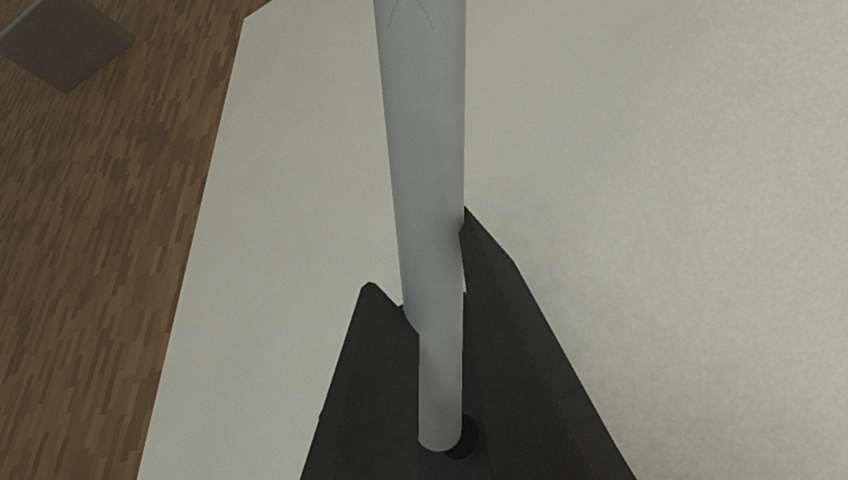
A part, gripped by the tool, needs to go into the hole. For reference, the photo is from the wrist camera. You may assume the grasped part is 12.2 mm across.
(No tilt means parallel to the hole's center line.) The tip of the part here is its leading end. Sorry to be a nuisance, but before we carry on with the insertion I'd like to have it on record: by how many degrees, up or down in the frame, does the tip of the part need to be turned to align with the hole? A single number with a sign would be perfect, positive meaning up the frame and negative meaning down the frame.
+24°
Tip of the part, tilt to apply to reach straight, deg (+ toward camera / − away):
25°
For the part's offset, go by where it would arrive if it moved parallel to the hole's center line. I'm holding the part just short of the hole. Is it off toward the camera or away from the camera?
It's off away from the camera.
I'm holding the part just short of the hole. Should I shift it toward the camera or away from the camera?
I should shift it toward the camera.
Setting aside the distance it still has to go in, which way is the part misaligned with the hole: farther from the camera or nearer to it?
Farther
